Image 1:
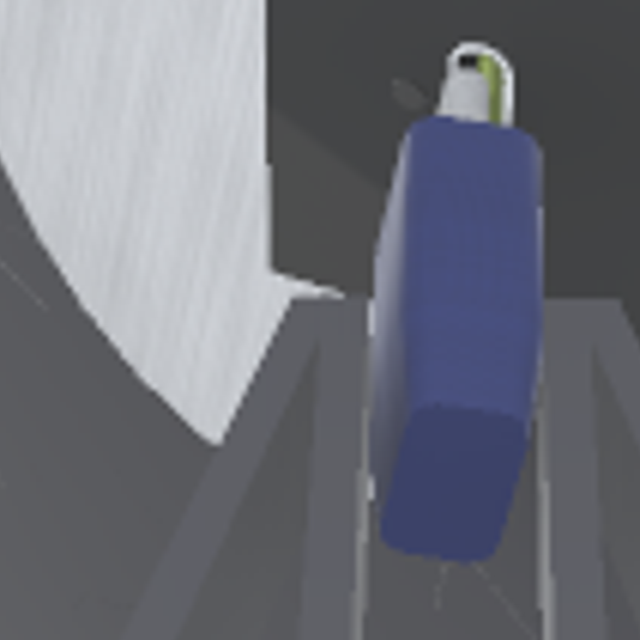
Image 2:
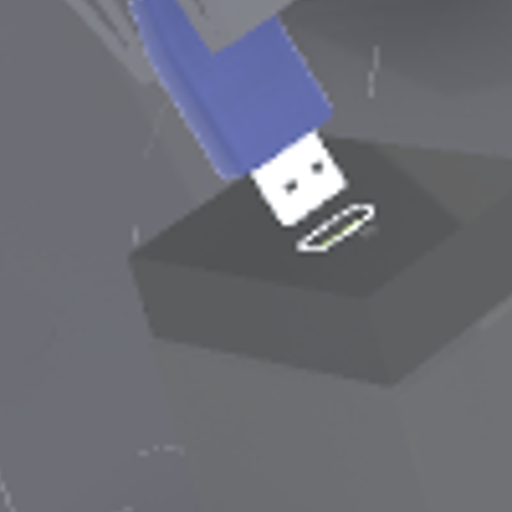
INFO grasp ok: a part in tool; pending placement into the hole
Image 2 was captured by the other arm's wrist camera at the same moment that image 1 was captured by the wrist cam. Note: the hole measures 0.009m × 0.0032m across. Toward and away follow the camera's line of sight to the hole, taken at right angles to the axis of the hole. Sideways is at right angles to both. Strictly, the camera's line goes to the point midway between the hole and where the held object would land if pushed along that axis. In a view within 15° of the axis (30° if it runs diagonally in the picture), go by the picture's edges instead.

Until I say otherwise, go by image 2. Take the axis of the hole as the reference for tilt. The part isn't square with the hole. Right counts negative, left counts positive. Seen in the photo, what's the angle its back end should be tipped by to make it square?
-14.8°

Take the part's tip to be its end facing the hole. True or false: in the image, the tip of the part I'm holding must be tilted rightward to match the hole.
False

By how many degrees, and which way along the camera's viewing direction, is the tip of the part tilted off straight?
14.5° toward the camera

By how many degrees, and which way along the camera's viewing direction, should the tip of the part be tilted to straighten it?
14.5° away from the camera

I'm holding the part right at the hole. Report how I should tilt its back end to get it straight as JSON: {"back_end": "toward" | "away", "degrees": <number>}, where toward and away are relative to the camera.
{"back_end": "toward", "degrees": 14.5}

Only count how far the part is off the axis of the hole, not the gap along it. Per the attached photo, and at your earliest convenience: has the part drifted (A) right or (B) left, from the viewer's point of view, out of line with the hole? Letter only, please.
B

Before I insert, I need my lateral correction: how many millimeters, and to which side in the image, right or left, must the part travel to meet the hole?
1 mm, right

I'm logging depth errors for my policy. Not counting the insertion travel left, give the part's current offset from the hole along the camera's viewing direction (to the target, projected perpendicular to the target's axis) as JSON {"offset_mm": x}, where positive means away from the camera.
{"offset_mm": -1}

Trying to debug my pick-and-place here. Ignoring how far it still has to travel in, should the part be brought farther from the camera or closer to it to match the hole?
Farther

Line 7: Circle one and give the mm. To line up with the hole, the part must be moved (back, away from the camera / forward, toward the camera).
Back, away from the camera, 1 mm
